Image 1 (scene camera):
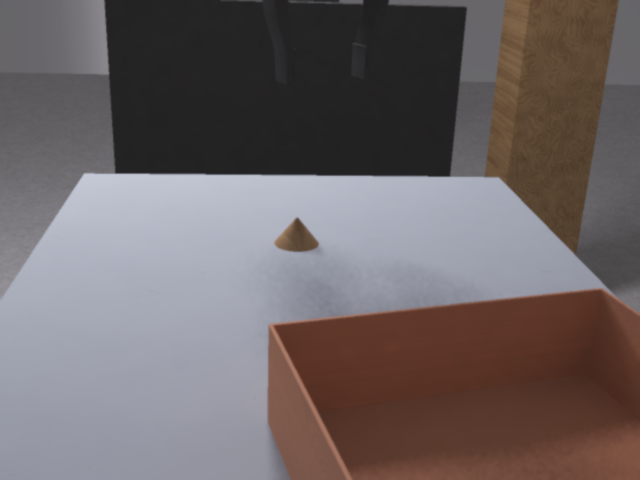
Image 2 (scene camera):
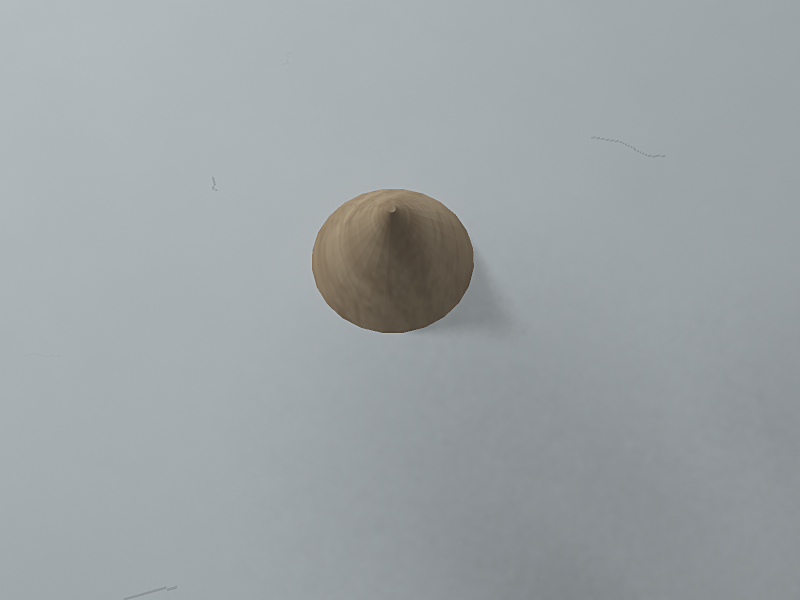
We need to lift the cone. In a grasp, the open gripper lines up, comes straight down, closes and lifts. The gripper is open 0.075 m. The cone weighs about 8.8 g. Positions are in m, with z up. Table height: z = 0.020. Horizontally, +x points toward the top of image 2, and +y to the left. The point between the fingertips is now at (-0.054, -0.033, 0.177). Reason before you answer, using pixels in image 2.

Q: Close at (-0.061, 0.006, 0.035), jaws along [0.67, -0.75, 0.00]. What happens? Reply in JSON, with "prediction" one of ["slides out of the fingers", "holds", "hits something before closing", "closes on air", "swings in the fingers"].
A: Open fingertips: (196, 220) and (409, 66)
Their height above the table: 0.015 m
Way in: clear.
Between the pads: nothing. They close 0.015 m to the side of it.
Answer: {"prediction": "closes on air"}
